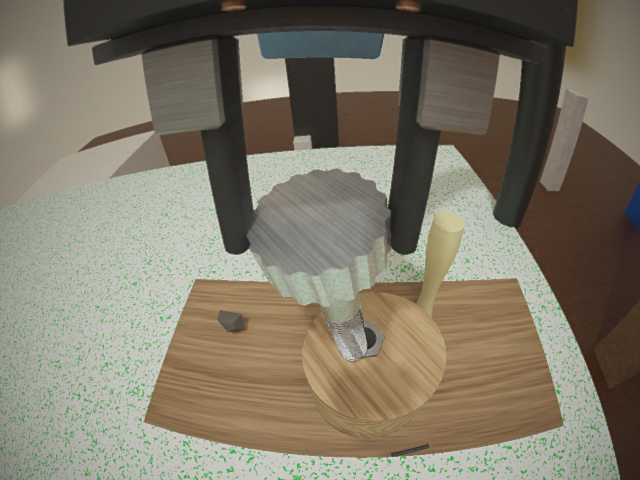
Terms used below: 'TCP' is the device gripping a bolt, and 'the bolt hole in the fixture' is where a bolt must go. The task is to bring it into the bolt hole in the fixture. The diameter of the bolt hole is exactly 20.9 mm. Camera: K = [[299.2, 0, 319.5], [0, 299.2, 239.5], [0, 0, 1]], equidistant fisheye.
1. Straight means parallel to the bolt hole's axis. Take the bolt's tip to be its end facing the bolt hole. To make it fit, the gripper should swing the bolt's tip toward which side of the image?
Left
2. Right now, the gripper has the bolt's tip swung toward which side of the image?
Right
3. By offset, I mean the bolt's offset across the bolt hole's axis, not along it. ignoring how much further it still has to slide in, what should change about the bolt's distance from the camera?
make it farther
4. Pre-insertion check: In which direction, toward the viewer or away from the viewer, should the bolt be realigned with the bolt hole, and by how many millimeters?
Away from the viewer, 18.5 mm
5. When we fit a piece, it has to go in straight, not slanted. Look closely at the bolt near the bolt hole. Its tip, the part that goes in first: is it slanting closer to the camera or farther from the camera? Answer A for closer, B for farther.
B
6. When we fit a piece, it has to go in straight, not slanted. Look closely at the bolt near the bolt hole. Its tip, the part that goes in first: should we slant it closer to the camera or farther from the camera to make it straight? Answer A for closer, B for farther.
A
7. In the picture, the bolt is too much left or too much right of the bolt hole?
Too much left
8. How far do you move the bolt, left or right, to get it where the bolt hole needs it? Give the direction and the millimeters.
6.9 mm right
